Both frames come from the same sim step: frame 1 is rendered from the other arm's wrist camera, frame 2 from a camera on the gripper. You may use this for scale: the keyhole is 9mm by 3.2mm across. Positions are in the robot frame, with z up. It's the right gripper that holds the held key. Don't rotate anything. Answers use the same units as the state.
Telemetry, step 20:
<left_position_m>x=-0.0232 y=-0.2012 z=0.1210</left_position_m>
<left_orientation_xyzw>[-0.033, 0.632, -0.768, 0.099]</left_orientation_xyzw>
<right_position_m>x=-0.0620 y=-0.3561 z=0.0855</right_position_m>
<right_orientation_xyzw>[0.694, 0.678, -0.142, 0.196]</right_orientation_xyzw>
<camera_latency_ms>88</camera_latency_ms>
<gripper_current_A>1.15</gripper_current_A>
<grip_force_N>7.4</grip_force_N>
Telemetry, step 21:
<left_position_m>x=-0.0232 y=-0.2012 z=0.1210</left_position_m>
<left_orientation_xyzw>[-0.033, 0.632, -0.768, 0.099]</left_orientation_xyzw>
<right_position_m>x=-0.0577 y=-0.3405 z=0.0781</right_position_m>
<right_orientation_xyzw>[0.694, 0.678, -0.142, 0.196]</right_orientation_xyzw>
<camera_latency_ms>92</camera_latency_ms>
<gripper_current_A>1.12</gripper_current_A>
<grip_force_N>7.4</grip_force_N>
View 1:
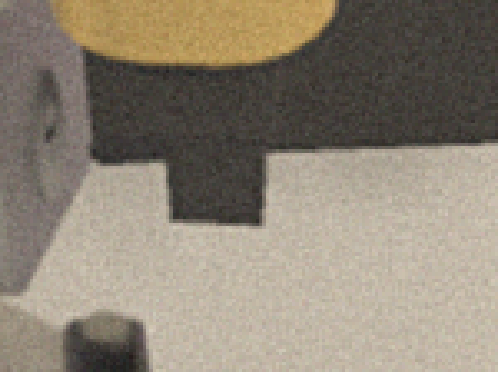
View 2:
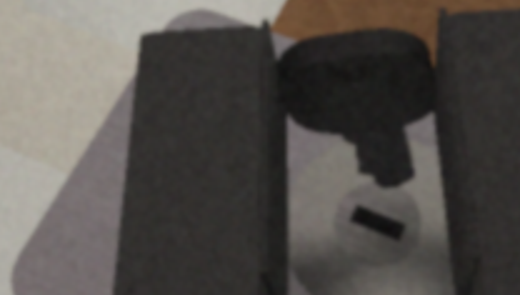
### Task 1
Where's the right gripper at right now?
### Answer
x=-0.0577 y=-0.3405 z=0.0781
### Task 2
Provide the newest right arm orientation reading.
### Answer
[0.694, 0.678, -0.142, 0.196]
